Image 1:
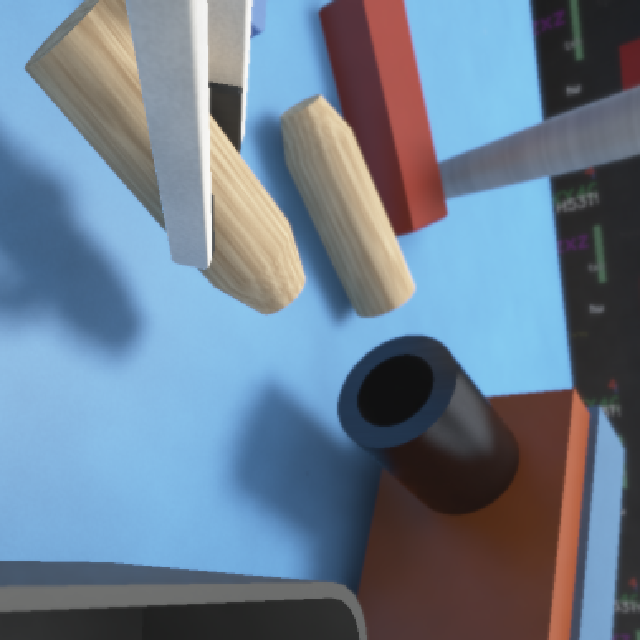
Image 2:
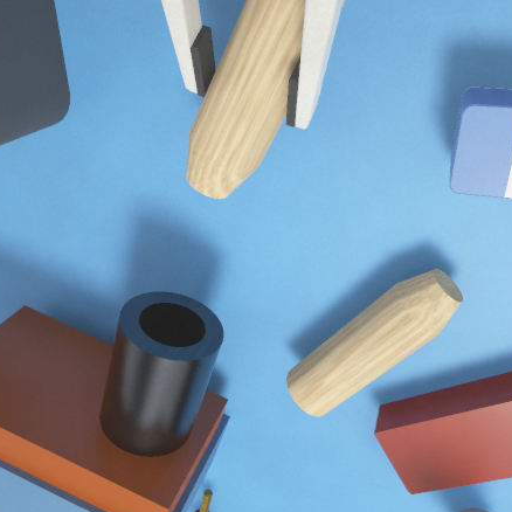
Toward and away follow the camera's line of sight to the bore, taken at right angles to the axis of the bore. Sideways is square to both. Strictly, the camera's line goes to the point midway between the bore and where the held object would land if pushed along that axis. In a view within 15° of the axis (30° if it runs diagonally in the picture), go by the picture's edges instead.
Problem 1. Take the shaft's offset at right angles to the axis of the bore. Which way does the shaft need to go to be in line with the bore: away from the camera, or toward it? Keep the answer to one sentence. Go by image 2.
It needs to go toward the camera.
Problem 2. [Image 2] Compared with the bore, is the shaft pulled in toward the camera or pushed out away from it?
Pushed out
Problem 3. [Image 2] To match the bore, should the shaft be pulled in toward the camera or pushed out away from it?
Pulled in
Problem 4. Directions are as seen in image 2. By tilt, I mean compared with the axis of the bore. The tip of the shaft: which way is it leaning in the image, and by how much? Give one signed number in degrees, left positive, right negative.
10°
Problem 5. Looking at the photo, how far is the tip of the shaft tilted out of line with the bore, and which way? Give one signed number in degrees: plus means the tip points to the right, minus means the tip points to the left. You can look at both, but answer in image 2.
-10°
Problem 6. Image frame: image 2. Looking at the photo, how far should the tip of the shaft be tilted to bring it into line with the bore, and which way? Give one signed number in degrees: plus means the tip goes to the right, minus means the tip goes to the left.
10°
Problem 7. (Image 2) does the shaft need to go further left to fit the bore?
no
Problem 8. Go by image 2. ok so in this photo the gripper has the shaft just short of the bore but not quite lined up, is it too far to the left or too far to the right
too far to the left
